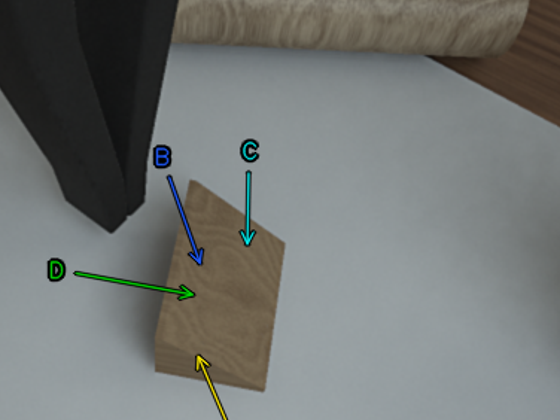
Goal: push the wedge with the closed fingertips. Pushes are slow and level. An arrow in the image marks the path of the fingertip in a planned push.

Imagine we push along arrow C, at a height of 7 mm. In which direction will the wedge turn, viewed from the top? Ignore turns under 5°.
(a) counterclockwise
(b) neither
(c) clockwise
c
